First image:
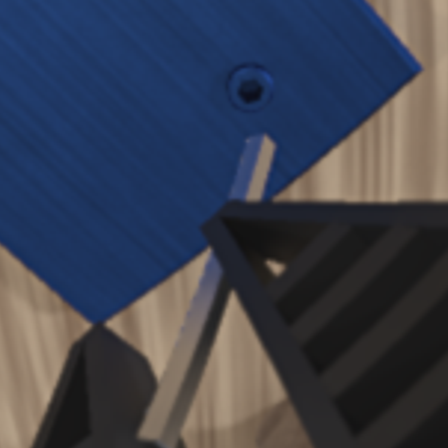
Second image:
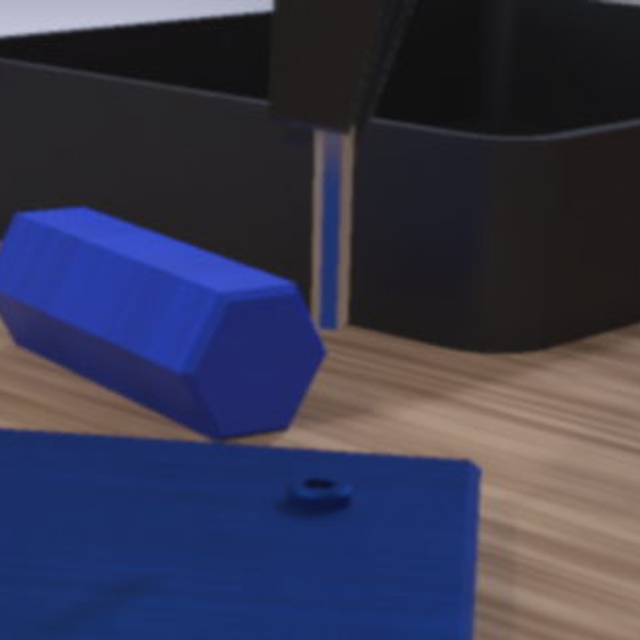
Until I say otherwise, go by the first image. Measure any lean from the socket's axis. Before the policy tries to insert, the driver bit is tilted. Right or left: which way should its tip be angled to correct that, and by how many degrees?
Left, 16 degrees
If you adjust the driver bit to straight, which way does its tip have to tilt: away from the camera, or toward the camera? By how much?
Away from the camera, 10 degrees
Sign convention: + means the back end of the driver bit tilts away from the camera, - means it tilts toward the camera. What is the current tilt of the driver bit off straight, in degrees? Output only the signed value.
+10
